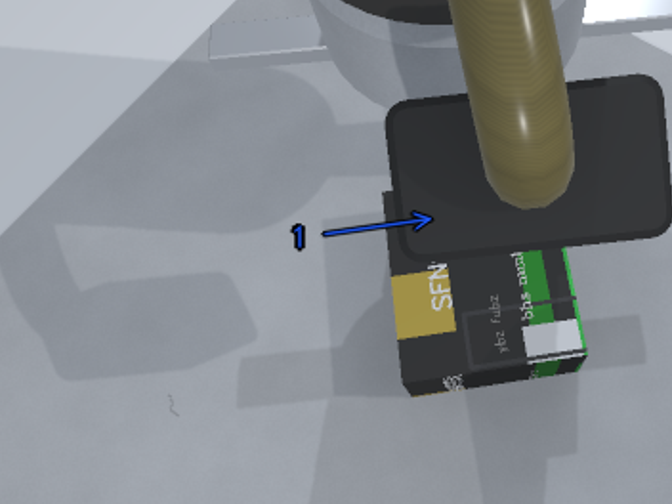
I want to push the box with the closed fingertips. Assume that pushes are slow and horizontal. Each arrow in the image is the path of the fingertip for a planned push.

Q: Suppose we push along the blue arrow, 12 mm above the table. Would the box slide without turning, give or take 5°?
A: No.
